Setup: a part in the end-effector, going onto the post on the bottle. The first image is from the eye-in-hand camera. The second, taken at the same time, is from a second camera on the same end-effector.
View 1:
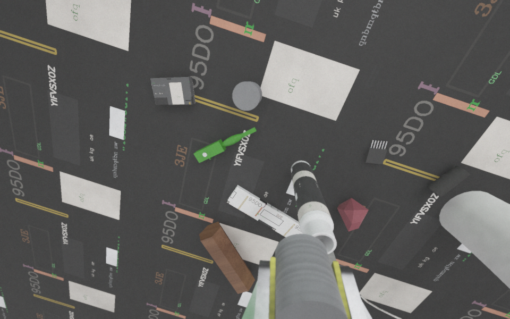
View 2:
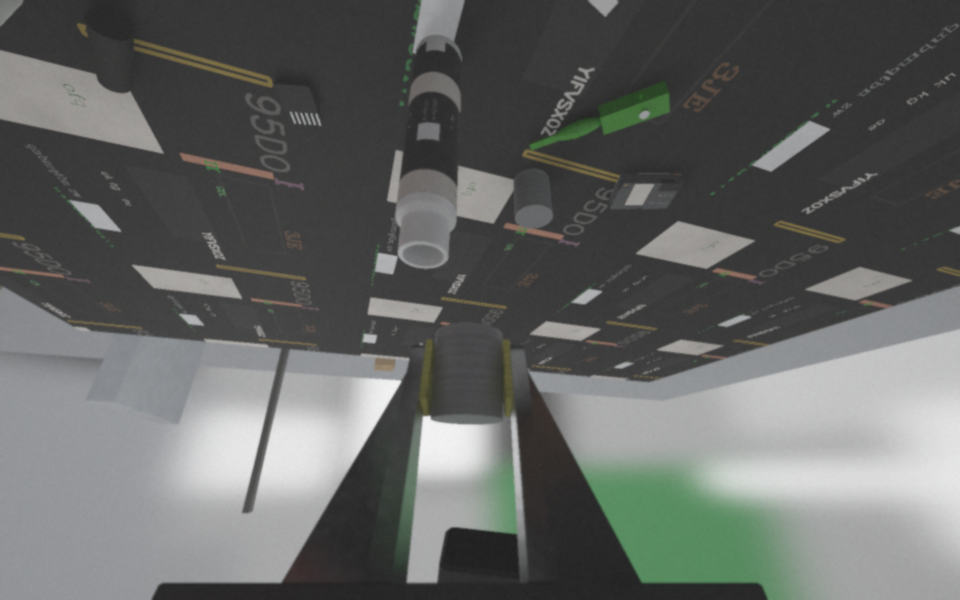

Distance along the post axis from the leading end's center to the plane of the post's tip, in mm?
21.9 mm
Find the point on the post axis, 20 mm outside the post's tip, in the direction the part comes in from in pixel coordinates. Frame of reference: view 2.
[418, 311]
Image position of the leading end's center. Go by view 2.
[469, 334]
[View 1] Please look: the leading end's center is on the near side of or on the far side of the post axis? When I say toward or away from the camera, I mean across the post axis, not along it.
Near side
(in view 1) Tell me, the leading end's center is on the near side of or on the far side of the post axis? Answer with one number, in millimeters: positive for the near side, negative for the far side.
+18.2
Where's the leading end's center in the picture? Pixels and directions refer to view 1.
[300, 253]
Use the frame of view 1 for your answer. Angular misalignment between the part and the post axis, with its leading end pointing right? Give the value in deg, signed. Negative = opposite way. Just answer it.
-1
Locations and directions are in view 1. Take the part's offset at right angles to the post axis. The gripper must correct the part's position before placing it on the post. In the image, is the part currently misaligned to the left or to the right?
To the left
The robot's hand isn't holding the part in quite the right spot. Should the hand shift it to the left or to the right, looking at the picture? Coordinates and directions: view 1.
It should shift it to the right.
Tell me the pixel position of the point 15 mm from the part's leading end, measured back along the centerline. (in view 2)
[467, 377]
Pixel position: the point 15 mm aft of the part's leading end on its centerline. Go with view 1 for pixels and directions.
[305, 285]
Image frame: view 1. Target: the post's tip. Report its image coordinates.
[321, 244]
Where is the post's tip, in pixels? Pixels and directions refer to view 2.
[423, 256]
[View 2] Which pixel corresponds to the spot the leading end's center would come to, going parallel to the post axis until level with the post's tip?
[469, 278]
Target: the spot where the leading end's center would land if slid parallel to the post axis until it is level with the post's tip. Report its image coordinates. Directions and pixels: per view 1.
[296, 221]
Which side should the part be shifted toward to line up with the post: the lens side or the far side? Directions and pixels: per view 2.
the lens side
